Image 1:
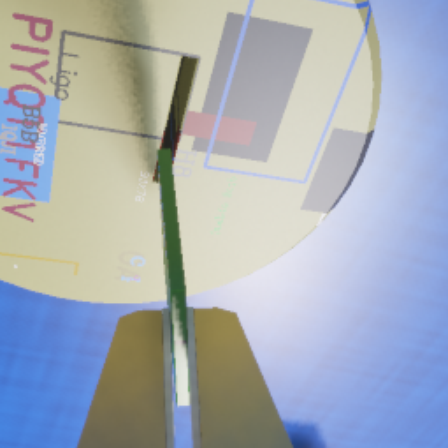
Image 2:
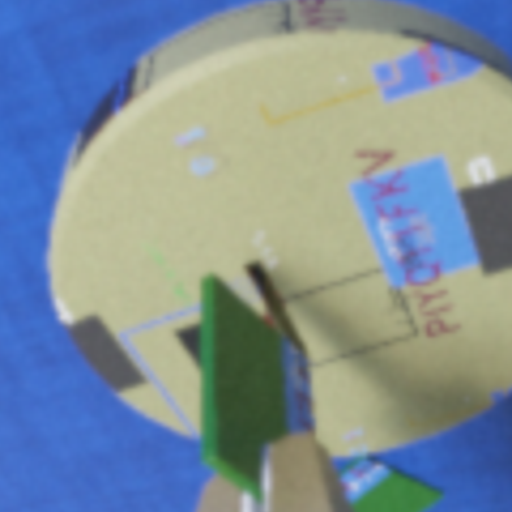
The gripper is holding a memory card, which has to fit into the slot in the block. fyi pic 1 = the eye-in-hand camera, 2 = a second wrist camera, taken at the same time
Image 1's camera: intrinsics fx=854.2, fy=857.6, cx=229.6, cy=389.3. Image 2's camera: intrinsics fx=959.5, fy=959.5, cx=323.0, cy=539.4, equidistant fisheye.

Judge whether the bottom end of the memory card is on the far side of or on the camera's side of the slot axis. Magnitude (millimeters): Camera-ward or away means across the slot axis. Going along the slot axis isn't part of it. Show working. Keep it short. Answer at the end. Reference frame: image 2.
Image 2: leading end at [257, 319], slot at [281, 316]
Image 1: leading end at [166, 210], slot at [174, 124]
Let g be the gap along the axis, d the offset away from image 2's camera, and s the offset to the right in image 2
s ≈ -3.6 mm
In image 2 it looks 0.2 mm out along the axis: 0.67 g + 0.74 d + 0.01 s = 0.2
In image 1 it looks 13.5 mm out along the axis: 0.59 g - 0.66 d - 0.46 s = 13.5
Solving: g = 10.2 mm, d = -8.9 mm
Final answer: Camera's side, 8.9 mm
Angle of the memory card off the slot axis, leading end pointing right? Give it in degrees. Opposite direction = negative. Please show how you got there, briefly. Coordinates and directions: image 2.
Leading end at [257, 319]
20 mm back along its center line: [263, 427]
If it were straight, that would be at [261, 421]
The difference has a component of 1.2 px right
At about 7.5 px/mm, that's 1.2 / 7.5 = 0.2 mm
Its rear end leans asin(0.2 / 20) = 1° that way, so its leading end points left
Final answer: -1
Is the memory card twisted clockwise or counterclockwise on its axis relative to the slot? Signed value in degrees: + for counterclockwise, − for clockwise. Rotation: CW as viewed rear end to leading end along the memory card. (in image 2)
13
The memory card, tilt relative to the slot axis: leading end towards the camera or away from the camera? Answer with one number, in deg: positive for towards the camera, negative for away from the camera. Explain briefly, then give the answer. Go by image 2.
If it were straight, the memory card would be seen about 42° from end-on
It's seen about 46° from end-on
Its rear end leans 46 - 42 = 4° away from the camera, so its leading end points towards the camera
Final answer: 4
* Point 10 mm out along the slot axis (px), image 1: [176, 163]
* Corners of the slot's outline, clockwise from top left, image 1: [181, 56], [197, 59], [167, 183], [153, 181]
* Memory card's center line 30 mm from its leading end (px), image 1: [180, 342]
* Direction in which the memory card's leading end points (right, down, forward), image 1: [-0.11, -0.76, 0.64]
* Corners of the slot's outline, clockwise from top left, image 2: [244, 266], [259, 260], [315, 363], [301, 367]
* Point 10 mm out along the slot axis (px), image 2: [284, 360]
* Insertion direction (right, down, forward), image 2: [-0.07, -0.82, 0.56]
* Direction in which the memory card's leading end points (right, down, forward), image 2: [-0.08, -0.86, 0.51]
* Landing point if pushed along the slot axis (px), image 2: [256, 276]
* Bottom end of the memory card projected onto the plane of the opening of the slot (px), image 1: [164, 171]
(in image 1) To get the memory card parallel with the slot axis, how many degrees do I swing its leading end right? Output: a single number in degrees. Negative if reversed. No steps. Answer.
2
